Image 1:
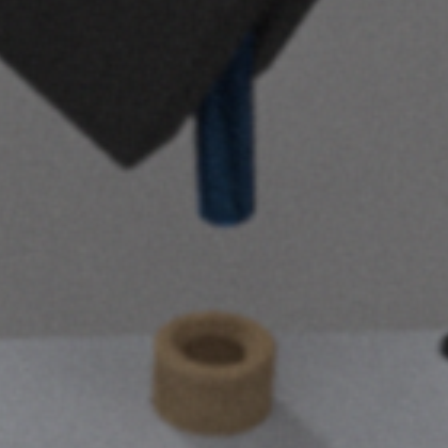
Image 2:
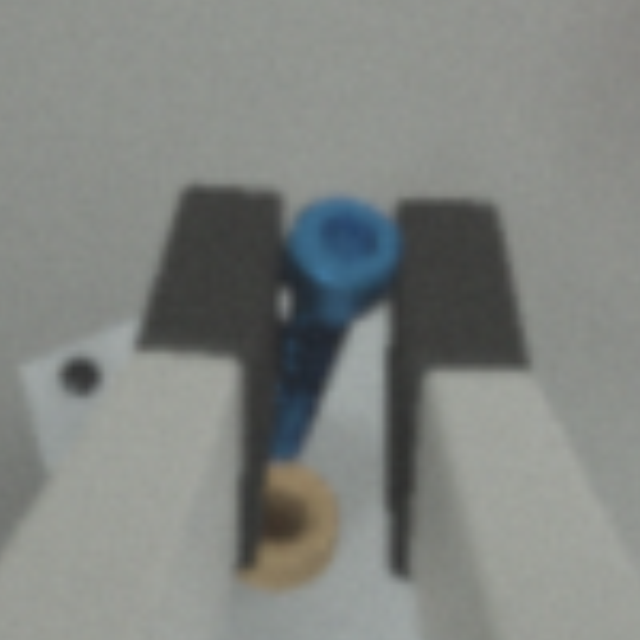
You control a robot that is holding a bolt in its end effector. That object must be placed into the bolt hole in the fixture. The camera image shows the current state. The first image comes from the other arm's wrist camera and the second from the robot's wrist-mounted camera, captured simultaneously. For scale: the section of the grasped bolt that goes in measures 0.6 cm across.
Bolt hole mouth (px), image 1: [215, 341]
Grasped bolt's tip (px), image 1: [226, 211]
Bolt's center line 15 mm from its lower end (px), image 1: [222, 81]
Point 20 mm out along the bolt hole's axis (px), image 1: [226, 169]
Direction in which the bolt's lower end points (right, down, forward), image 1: [0.10, 0.73, 0.67]
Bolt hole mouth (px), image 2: [276, 509]
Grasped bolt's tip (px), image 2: [274, 440]
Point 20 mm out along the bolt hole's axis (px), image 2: [275, 421]
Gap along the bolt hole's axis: 15.4 mm
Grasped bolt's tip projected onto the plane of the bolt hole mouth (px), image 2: [275, 507]
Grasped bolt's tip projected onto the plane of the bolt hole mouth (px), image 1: [218, 341]

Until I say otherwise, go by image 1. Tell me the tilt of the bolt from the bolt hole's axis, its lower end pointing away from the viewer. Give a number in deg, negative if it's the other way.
8

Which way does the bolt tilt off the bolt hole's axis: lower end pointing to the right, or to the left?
Right

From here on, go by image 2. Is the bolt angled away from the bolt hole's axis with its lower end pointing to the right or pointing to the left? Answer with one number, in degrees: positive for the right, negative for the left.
-9

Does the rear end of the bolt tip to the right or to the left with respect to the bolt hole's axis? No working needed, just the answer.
Right
